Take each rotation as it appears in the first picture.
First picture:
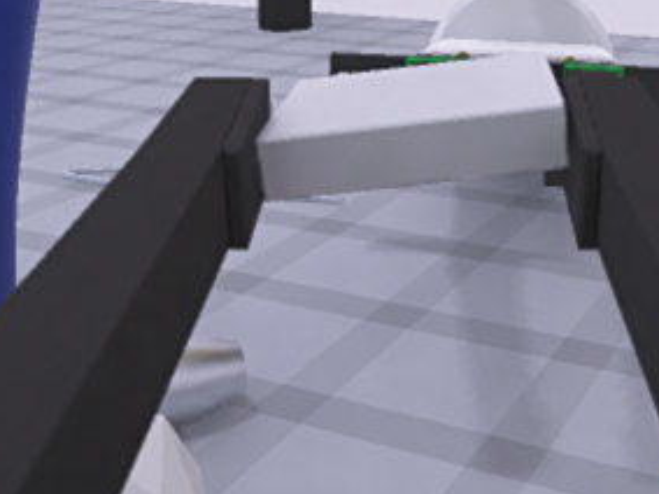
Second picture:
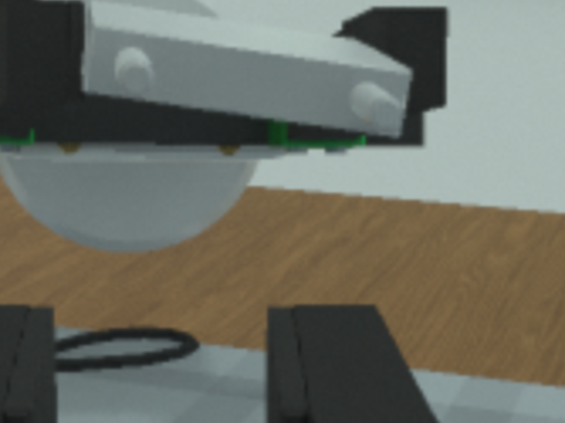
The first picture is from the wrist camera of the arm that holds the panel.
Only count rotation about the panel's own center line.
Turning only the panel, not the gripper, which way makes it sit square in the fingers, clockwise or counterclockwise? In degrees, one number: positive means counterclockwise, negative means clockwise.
-7
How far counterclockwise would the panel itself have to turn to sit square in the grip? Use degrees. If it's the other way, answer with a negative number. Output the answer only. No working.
-7
